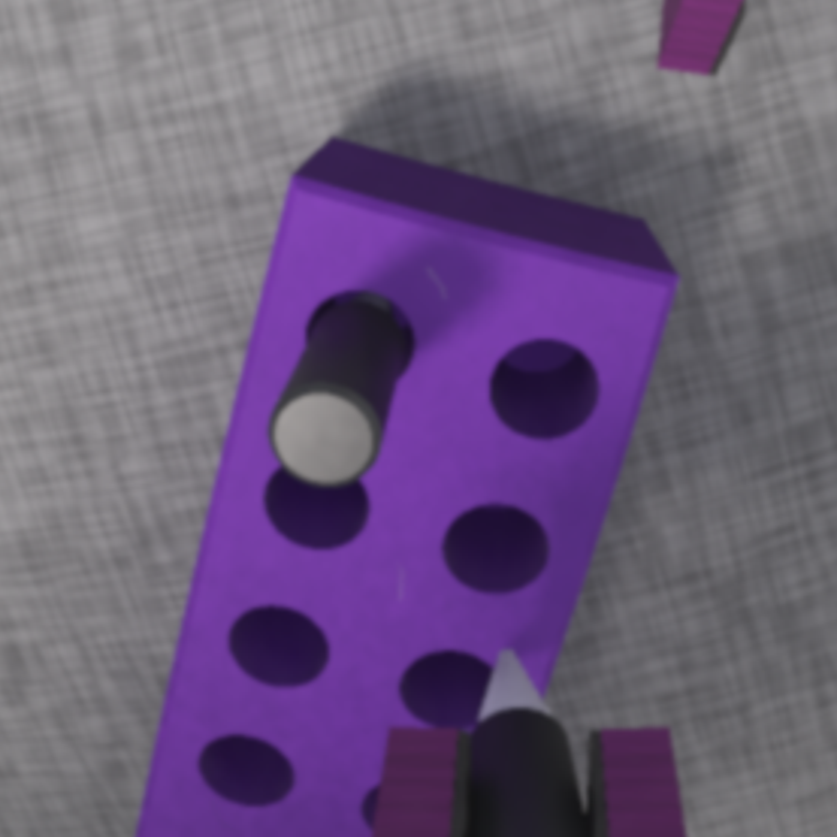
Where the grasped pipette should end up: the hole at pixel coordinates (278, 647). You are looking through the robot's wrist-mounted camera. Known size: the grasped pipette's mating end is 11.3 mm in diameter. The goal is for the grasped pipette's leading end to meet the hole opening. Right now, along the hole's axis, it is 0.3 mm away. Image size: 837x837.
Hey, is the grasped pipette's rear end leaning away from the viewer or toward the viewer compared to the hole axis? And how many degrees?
toward, 9°
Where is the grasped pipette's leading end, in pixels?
(506, 655)
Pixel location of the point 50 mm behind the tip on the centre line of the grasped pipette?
(527, 818)
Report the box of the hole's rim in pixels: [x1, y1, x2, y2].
[228, 605, 329, 687]
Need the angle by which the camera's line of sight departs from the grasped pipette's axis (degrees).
23°
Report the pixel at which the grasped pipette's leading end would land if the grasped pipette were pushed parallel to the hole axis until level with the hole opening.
(506, 654)
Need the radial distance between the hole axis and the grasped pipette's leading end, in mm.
33.6 mm
